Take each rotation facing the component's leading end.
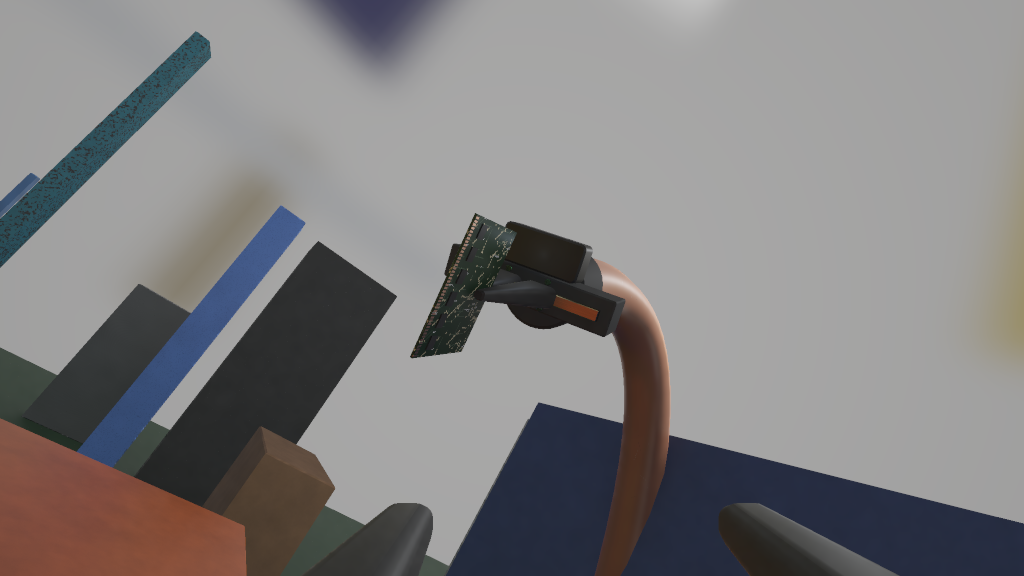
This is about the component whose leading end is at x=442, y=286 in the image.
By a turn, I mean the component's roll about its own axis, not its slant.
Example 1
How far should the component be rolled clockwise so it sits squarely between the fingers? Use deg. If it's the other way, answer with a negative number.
-6.2
